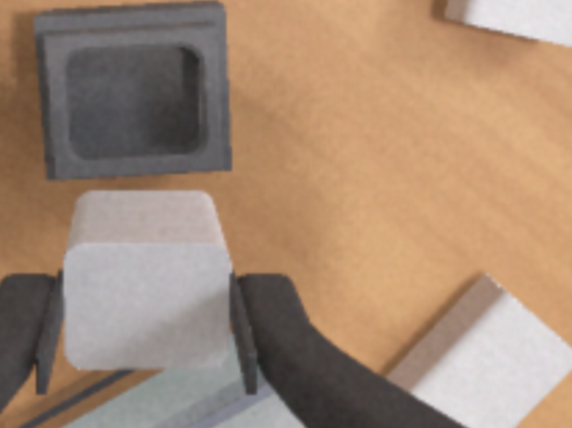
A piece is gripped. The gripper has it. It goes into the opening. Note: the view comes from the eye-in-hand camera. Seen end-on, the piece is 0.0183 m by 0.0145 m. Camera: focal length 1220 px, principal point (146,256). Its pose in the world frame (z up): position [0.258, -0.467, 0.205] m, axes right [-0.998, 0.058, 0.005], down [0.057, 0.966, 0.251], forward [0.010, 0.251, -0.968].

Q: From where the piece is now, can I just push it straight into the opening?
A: Not yet. Roll the piece 3 degrees anticlockwise, as seen from its tail end. Shift the piece 1.4 mm to the left and 16.9 mm toward the top of the picture. Then guide it straight in.
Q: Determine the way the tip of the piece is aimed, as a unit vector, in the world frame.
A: [0.00, 0.00, -1.00]
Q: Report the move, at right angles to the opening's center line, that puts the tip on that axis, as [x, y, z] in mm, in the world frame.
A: [0.5, -17.0, 0.0]
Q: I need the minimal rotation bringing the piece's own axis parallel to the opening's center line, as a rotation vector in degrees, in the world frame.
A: [0, 0, 0]
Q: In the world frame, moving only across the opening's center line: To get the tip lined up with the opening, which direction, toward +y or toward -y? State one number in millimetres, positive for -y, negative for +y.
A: 17.0
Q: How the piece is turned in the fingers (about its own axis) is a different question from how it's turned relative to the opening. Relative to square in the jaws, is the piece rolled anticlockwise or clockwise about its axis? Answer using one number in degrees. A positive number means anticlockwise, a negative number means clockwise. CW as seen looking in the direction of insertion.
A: 0
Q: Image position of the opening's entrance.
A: (134,104)
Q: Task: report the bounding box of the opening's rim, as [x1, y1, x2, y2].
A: [62, 46, 203, 161]
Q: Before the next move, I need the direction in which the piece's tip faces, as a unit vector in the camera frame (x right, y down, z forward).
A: [-0.01, -0.25, 0.97]
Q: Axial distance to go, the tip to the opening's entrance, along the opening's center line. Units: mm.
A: Hard to tell when looking along the axis: about 0 to 18 mm. A look from the side would help.
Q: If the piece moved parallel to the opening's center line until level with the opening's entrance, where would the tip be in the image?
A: (144,221)
